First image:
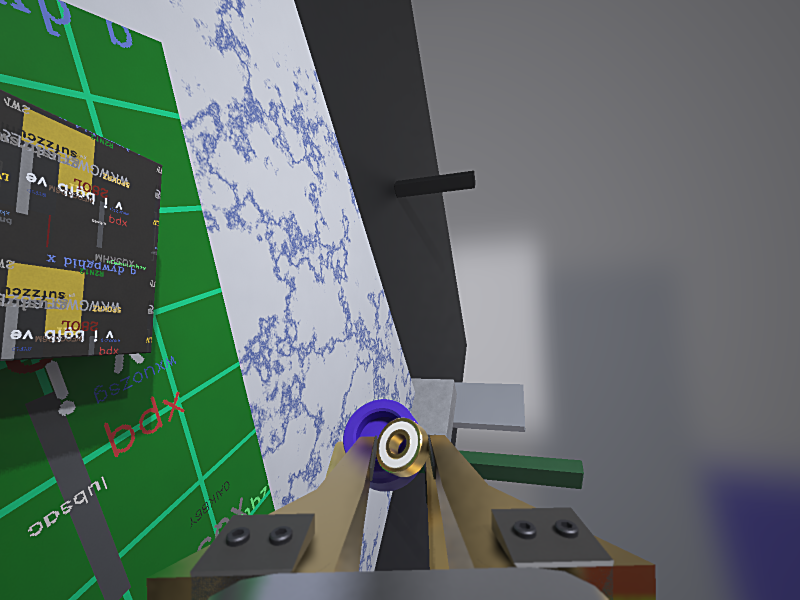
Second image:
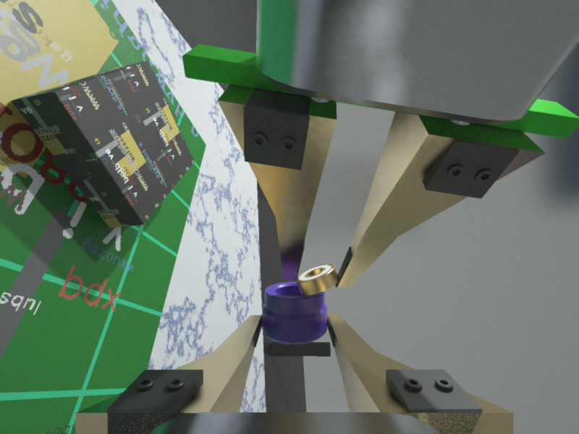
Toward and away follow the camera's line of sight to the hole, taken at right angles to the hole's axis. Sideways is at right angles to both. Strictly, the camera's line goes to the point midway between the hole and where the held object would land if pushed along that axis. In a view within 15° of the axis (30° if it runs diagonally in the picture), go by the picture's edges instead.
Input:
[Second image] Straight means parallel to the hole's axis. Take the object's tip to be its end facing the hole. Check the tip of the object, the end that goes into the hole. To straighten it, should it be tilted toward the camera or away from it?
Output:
Toward the camera
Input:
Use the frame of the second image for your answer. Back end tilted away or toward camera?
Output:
toward
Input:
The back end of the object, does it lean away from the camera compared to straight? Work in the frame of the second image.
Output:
No
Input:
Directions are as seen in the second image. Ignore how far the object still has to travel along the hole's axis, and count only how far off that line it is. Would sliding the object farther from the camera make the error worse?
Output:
No
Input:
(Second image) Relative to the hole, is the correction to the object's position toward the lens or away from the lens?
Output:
Away from the lens
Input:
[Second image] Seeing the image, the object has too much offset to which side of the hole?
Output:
The right
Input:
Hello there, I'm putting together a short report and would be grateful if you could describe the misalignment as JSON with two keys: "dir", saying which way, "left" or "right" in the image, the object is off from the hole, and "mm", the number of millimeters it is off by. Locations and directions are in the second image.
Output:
{"dir": "right", "mm": 14.1}
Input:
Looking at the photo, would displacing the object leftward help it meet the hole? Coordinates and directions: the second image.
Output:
Yes
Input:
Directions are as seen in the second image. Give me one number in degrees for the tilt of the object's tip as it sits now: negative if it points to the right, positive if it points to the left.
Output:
-21°
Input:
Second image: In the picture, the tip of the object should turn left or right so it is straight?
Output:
left
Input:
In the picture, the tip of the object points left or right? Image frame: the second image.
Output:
right
